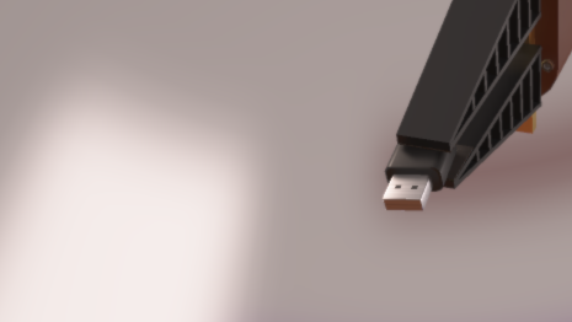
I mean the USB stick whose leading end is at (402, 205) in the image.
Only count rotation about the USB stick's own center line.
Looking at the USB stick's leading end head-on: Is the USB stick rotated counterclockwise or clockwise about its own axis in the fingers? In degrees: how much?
4° counterclockwise
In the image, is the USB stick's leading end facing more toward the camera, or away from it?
Toward
